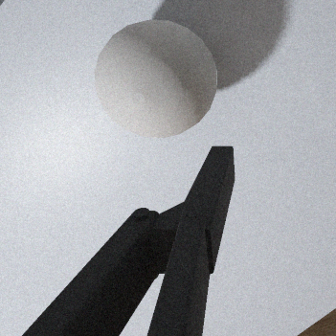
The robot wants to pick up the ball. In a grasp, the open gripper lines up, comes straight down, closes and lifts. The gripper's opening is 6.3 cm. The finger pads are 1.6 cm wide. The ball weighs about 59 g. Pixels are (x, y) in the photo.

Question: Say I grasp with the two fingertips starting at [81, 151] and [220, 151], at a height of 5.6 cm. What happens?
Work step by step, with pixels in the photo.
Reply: Way in: clear.
Between the pads: nothing. They close 0.5 cm short of it.
Answer: The fingers miss it, and close on air.
